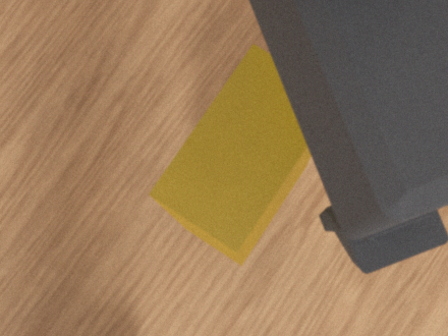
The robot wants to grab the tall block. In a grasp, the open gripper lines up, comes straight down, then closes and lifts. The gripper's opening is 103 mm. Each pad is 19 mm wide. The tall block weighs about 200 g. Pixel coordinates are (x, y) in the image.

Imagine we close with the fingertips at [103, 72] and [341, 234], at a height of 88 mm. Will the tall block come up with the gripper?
Yes.
